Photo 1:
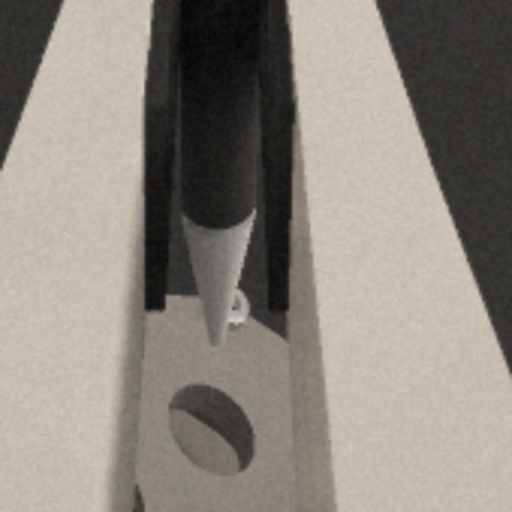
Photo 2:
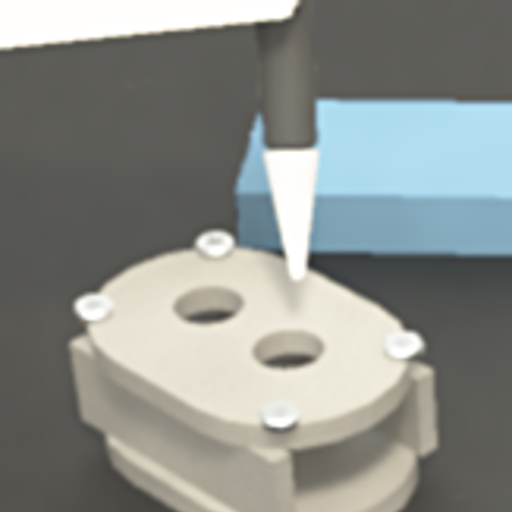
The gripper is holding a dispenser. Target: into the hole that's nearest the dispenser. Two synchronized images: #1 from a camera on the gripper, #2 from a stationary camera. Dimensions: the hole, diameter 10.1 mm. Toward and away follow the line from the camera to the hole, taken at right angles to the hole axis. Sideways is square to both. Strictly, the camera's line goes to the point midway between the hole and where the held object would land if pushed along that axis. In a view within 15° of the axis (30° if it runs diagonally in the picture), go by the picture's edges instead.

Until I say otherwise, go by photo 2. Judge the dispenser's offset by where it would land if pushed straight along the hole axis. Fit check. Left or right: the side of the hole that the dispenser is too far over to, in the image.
Right
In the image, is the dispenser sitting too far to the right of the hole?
Yes
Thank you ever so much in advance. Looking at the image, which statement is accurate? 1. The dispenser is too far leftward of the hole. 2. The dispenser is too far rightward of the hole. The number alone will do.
2
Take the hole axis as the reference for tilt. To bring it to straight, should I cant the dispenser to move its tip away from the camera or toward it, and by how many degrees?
Tip away from the camera, 25°
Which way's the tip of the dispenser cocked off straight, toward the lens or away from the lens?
Toward
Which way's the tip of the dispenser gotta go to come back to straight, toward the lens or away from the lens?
Away
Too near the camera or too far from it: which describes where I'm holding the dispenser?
Too far from it.
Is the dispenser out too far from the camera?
Yes
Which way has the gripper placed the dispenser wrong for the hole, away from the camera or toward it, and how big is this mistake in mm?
Away from the camera, 3.5 mm.
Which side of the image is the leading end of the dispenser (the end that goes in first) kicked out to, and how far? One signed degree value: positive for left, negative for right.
2°
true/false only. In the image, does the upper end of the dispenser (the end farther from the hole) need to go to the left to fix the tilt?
true
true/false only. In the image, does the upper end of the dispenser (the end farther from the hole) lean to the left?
false
